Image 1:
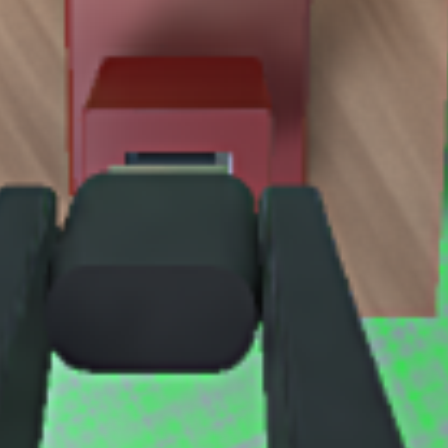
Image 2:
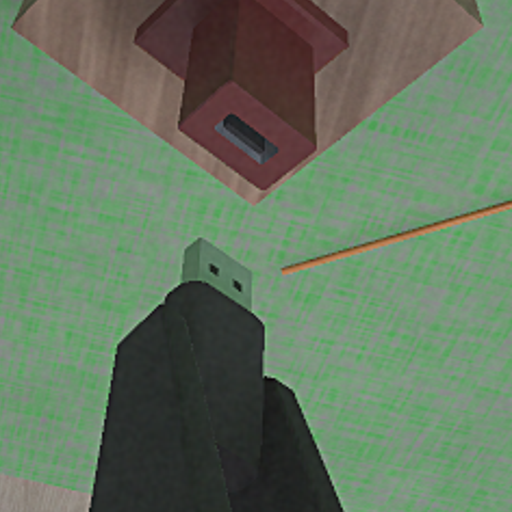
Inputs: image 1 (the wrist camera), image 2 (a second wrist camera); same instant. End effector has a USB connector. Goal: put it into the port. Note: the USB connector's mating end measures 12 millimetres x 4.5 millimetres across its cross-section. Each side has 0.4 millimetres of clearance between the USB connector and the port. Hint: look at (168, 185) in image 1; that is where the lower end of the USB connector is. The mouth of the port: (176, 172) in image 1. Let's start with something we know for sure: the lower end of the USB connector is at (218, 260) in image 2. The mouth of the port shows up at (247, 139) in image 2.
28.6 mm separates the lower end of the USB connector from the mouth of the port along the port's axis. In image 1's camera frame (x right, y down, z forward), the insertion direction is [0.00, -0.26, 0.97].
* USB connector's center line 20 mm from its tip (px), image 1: (160, 244)
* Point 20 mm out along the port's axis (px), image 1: (173, 218)
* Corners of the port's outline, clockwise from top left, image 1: (123, 151), (229, 151), (229, 194), (124, 193)
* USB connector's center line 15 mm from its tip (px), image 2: (213, 327)
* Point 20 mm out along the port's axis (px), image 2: (242, 207)
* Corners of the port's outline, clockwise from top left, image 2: (212, 128), (231, 112), (280, 149), (261, 165)
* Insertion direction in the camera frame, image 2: [0.09, -0.55, 0.83]
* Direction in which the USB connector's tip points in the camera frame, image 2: [0.08, -0.56, 0.82]
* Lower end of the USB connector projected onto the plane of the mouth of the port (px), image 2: (227, 157)
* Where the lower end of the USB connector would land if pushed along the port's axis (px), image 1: (174, 124)
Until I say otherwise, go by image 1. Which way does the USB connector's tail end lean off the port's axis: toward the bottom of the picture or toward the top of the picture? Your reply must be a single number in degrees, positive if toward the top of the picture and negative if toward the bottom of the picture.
-0.1
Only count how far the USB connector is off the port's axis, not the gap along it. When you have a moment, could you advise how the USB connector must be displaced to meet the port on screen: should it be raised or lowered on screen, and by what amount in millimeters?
Lowered, 5.9 mm
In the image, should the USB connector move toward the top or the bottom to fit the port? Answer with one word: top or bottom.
bottom
